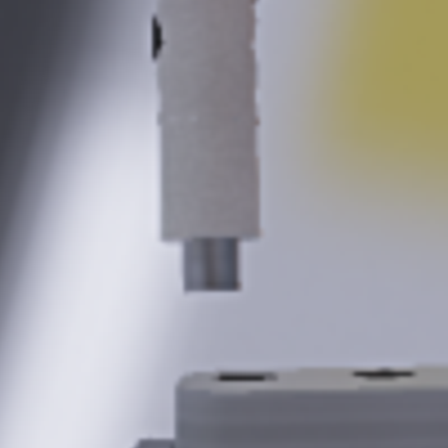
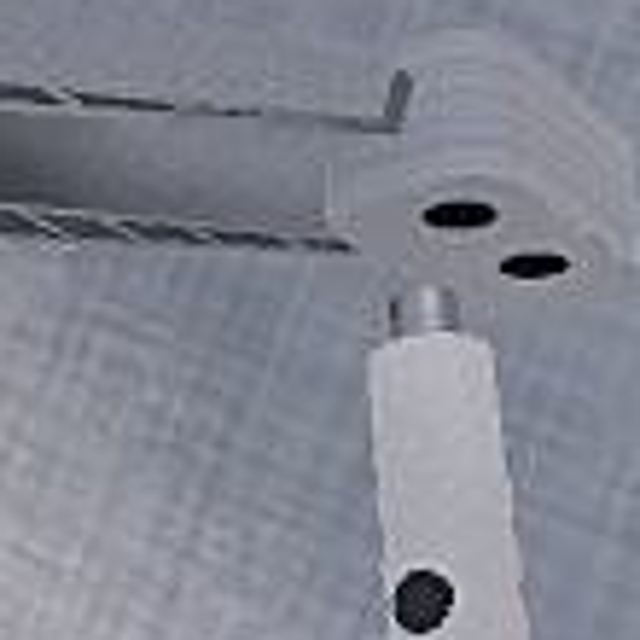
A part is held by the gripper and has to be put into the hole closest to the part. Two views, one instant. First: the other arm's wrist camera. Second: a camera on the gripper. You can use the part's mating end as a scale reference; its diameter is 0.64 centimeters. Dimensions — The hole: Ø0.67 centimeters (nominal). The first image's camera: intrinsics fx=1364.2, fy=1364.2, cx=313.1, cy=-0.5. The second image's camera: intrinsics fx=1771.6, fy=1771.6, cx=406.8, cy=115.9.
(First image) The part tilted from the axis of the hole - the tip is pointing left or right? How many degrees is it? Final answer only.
1° right
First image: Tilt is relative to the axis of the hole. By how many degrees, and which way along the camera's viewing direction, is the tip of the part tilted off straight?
6° toward the camera
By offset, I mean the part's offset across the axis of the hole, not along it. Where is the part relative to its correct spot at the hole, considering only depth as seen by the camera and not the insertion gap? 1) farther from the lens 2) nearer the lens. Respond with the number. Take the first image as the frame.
2
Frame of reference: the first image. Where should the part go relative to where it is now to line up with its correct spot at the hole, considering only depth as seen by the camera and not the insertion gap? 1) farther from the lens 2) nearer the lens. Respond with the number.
1
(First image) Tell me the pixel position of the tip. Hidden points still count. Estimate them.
(211, 292)
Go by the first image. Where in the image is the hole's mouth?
(245, 376)
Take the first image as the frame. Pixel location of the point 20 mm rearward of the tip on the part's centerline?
(207, 113)
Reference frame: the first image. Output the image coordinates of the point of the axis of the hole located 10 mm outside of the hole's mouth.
(244, 285)
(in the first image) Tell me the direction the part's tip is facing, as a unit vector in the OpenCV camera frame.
[0.04, 0.97, -0.26]
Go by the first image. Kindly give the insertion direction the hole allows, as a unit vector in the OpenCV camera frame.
[0.01, 0.99, -0.16]
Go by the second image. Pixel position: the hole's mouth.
(460, 215)
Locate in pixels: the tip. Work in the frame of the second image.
(423, 301)
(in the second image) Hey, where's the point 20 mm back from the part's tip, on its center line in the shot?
(445, 510)
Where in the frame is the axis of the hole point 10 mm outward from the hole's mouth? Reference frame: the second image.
(463, 314)
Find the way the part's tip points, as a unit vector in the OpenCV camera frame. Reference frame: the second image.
[-0.09, -0.86, 0.51]
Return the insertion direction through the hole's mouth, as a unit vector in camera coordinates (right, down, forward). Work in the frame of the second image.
[-0.02, -0.89, 0.45]
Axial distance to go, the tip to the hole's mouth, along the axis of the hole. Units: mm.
9 mm
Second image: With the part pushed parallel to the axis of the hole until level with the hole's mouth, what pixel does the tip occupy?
(421, 208)
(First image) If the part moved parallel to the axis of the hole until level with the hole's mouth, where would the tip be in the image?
(212, 379)
